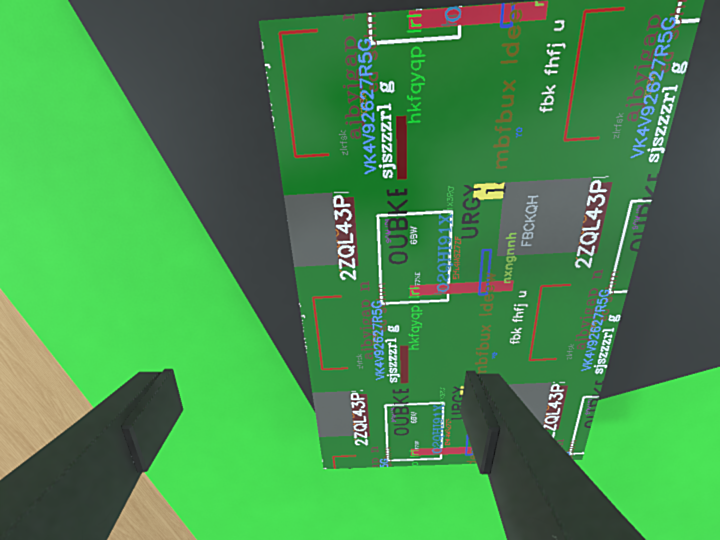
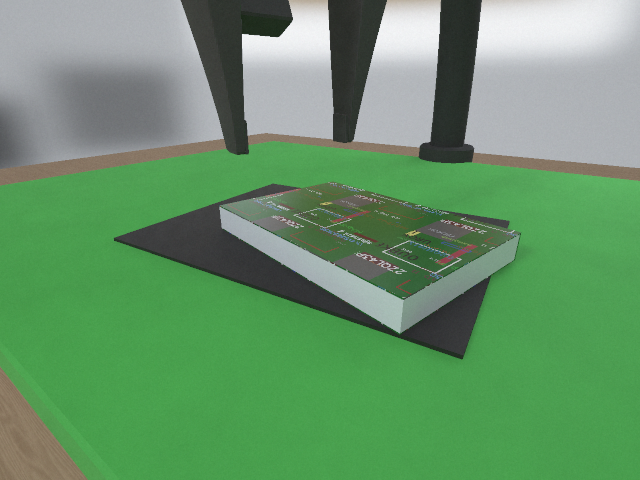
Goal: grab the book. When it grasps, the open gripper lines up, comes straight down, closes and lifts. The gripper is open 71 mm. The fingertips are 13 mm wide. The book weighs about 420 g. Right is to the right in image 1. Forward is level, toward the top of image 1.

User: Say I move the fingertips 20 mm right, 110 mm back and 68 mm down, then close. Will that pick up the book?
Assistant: No

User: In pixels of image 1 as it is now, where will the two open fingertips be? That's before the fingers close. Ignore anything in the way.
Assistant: [313, 460] and [444, 461]

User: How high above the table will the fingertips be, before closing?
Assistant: 10 mm

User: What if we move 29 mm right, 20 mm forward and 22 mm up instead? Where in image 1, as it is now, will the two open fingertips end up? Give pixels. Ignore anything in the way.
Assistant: [266, 390] and [674, 392]

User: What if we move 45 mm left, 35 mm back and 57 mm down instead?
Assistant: [152, 360] and [316, 361]
